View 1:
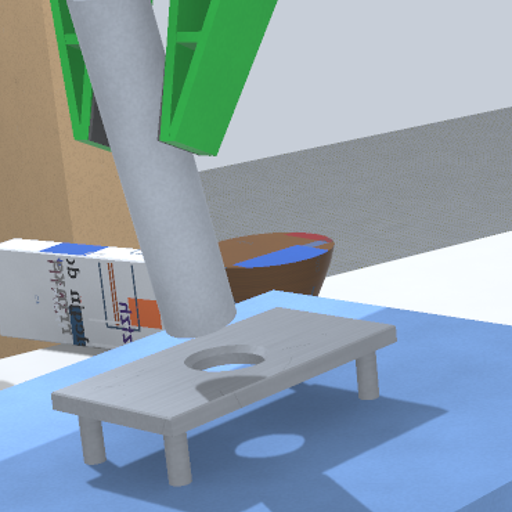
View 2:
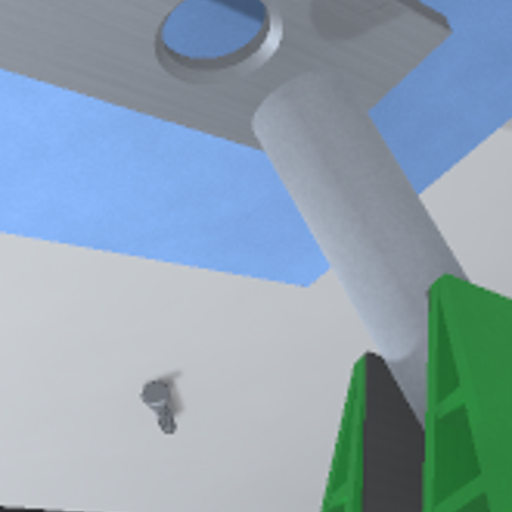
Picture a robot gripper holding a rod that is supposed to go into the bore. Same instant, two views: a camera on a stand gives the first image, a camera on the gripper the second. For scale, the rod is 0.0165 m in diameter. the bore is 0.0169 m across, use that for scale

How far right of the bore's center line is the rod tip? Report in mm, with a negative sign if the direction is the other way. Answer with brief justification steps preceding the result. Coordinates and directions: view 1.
Tip at (200, 319), bore at (227, 357)
Gap along the axis ≈ 12.1 mm
Pushed straight in, it lands at (206, 371)
Its miss has a component of 22.4 px left
Scale that way ≈ 4.42 px/mm
Offset = 22.4 / 4.42 = 5.1 mm
So: -5.1
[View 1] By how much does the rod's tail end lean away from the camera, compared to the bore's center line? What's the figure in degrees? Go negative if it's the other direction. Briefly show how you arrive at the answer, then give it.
If it were straight, the rod would be seen about 74° from end-on
It's seen about 64° from end-on
Its tail end leans 74 - 64 = 10° closer to the camera, so its tip points farther from the camera
So: -10
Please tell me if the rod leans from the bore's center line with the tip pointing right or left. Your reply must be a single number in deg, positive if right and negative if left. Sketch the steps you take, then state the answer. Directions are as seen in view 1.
Tip at (200, 319)
50 mm back along its center line: (141, 113)
If it were straight, that would be at (175, 96)
The difference has a component of 35.1 px left
At about 4.73 px/mm, that's 35.1 / 4.73 = 7.4 mm
Its tail end leans asin(7.4 / 50) = 9° that way, so its tip points right
So: 9
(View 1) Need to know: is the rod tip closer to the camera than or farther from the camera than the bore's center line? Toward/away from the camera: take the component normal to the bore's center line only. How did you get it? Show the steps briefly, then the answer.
View 1: tip at (200, 319), bore at (227, 357)
View 2: tip at (300, 105), bore at (219, 38)
Let g be the gap along the axis, d the offset away from view 1's camera, and s the offset to the right in view 1
s ≈ -5.1 mm
In view 1 it looks 9.0 mm out along the axis: 0.96 g + 0.29 d = 9.0
In view 2 it looks 8.3 mm across the axis (right is positive): -1.0 d + 0.07 s = 8.3
Solving: g = 12.0 mm, d = -8.7 mm
So: closer
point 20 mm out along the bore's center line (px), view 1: (218, 273)
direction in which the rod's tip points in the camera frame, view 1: [0.21, 0.86, 0.47]
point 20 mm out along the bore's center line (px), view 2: (255, 141)
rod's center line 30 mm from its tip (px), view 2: (395, 267)
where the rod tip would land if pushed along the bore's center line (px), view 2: (278, 46)
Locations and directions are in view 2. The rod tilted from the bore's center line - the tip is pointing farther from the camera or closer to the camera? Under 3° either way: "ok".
closer
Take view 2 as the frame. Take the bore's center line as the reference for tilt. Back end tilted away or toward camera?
away
